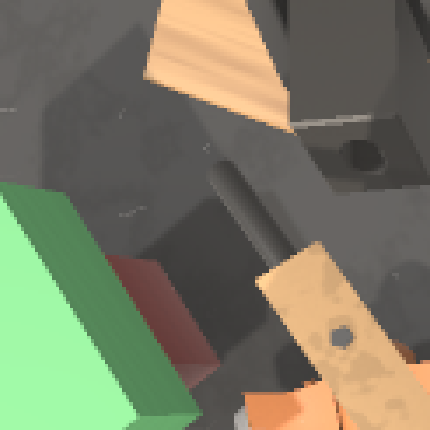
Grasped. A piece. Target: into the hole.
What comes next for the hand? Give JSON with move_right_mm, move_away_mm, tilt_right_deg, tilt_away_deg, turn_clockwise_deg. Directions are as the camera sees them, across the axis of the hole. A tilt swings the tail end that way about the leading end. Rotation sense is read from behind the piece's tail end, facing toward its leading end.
{"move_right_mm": 13.8, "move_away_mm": 0.0, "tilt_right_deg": -30, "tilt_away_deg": 12, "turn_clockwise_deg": -4}
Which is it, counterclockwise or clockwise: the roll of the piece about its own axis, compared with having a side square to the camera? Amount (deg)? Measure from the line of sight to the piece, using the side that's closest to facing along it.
Can't tell exactly from this view: probably between 6.0 deg clockwise and 22.0 deg counterclockwise. I'd look again from closer, or from another side.
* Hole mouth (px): (363, 158)
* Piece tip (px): (225, 178)
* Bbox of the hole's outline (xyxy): [341, 141, 385, 173]
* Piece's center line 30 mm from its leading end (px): (381, 397)
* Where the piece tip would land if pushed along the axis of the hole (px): (226, 146)
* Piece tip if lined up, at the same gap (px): (364, 188)
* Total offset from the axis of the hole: 14 mm
